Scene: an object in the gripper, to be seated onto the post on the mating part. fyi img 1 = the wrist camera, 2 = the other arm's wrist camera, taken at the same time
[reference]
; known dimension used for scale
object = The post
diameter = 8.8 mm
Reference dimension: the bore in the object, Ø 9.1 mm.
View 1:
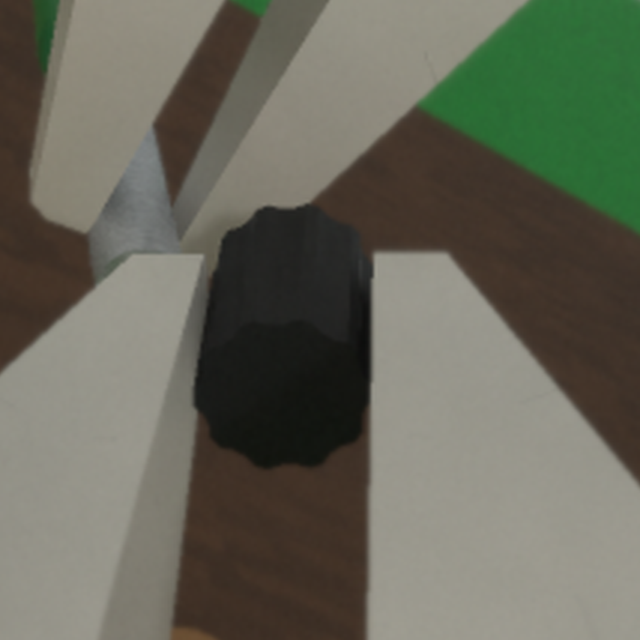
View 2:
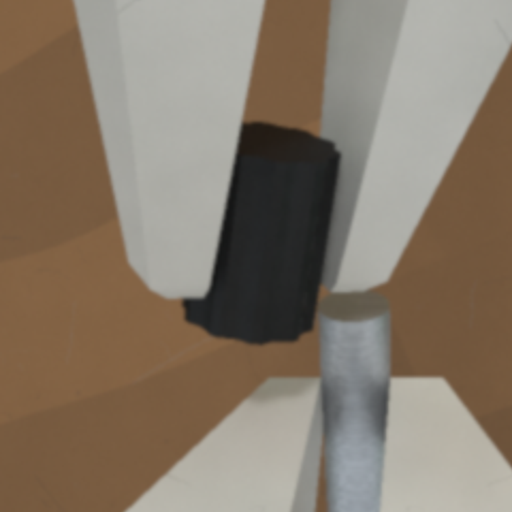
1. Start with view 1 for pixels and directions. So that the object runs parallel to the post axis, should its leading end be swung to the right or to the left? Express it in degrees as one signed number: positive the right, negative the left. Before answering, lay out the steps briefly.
Leading end at [293, 274]
20 mm back along its center line: [283, 390]
If it were straight, that would be at [331, 387]
The difference has a component of 47.6 px to the left
At about 11.82 px/mm, that's 47.6 / 11.82 = 4.0 mm
Its tail end leans asin(4.0 / 20) = 12° that way, so its leading end points to the right
=> -12
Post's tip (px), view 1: [142, 289]
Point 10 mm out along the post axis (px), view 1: [151, 343]
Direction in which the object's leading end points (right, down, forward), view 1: [0.02, -0.45, 0.89]
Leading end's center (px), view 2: [248, 316]
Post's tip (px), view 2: [353, 305]
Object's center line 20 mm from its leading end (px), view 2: [270, 149]
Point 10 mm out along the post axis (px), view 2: [351, 230]
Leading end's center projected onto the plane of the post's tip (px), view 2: [249, 338]
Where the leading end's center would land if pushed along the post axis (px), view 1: [289, 259]
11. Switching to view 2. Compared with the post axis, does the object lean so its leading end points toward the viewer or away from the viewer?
Toward
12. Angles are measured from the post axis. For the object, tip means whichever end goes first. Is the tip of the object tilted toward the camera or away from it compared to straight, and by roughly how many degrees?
Toward the camera, 5°
